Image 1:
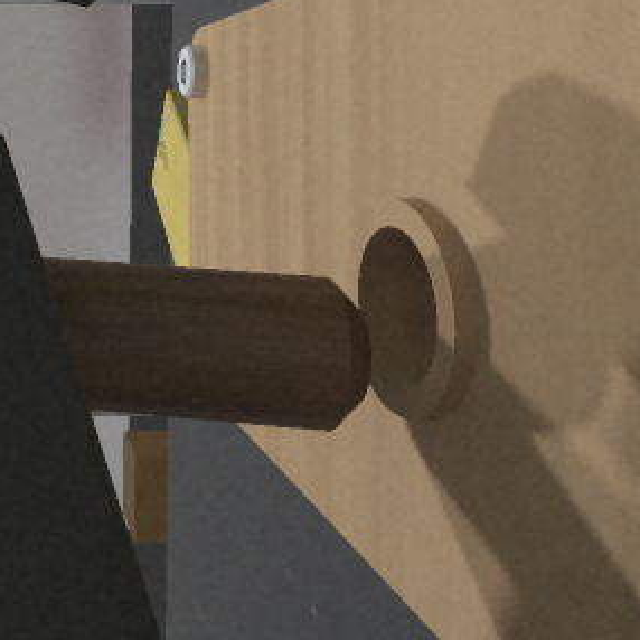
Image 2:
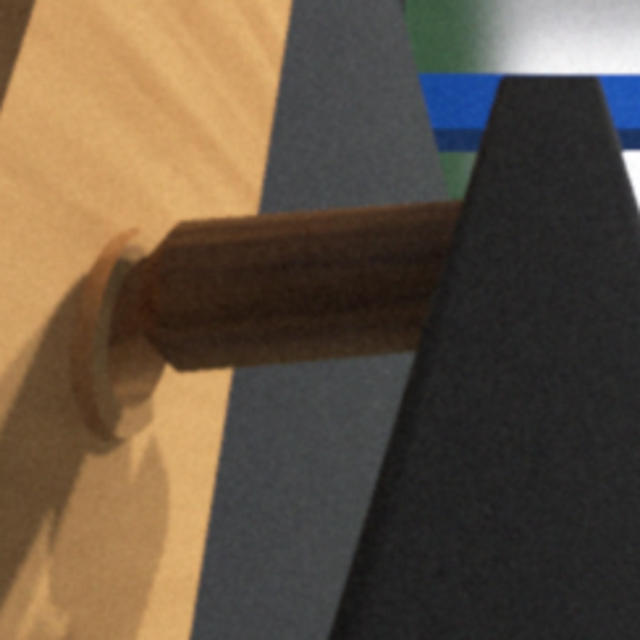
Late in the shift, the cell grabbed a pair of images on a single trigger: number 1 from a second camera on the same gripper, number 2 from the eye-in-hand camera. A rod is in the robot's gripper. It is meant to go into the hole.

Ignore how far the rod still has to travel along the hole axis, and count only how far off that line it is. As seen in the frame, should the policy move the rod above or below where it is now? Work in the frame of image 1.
Above
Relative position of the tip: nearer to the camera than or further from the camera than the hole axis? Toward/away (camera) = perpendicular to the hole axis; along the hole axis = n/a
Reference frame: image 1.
Further
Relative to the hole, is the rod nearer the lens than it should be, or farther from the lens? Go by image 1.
Farther
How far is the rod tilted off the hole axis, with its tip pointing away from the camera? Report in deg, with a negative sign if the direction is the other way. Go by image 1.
-5
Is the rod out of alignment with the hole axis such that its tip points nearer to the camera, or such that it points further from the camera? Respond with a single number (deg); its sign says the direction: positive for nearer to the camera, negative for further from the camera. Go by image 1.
+5
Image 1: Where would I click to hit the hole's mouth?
(394, 306)
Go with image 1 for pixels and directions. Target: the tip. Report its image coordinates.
(353, 354)
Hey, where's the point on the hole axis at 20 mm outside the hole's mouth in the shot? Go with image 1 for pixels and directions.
(94, 306)
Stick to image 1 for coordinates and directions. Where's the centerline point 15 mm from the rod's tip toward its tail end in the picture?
(130, 336)
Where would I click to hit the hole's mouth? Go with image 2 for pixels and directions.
(143, 330)
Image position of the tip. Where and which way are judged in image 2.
(156, 297)
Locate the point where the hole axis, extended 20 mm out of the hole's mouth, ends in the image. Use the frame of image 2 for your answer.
(420, 331)
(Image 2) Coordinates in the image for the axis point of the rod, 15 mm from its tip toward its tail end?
(375, 279)
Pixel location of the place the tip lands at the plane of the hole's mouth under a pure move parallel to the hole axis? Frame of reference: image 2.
(127, 297)
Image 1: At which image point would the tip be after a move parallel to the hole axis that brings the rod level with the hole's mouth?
(383, 354)
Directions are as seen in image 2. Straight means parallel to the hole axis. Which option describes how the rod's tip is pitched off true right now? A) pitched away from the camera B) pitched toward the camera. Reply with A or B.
B
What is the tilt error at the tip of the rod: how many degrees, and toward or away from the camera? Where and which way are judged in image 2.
5° toward the camera
